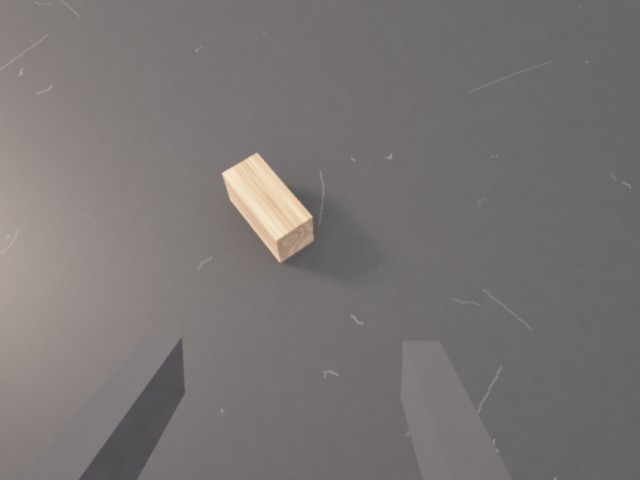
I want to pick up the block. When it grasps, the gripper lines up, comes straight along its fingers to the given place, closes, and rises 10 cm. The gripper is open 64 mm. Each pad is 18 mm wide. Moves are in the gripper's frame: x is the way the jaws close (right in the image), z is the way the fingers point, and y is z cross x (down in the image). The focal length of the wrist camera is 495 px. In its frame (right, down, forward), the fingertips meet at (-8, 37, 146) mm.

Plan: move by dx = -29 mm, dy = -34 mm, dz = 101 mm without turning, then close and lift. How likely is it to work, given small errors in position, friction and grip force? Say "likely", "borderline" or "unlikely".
borderline

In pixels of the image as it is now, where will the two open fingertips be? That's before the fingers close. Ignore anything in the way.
(180, 202) and (313, 204)

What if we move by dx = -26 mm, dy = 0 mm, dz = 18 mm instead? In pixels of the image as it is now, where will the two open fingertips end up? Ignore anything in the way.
(122, 336) and (314, 340)

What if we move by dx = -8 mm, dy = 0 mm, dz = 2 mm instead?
(160, 360) and (374, 364)

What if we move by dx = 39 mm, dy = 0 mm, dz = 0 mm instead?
(317, 366) and (536, 370)
